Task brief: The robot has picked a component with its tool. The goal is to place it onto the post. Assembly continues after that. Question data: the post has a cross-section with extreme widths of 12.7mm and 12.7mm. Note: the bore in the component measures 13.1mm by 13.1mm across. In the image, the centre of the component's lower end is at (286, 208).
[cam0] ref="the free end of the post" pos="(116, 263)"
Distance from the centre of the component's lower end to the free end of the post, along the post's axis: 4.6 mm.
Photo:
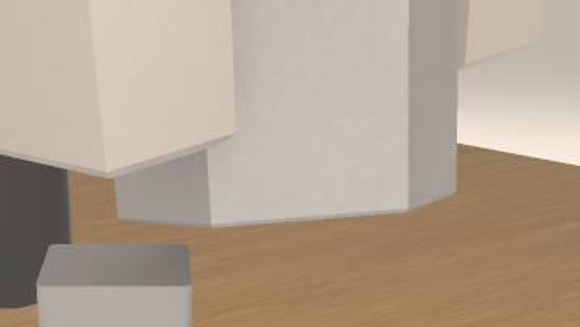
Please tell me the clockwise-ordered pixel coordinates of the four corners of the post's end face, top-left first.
(50, 243), (187, 243), (191, 286), (34, 286)
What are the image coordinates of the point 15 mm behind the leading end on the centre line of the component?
(279, 16)
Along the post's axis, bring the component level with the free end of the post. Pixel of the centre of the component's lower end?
(283, 261)
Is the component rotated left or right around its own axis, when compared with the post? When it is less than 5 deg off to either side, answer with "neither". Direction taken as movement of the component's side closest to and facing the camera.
Left
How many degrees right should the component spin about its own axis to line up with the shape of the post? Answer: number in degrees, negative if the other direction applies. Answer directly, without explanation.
29.0
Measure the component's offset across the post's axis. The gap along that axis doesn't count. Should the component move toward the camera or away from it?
toward
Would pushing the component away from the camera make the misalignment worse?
Yes
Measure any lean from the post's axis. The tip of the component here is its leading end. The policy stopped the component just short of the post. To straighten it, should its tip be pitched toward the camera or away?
Its tip should be pitched away from the camera.
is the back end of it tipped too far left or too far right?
left
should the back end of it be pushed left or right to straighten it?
right
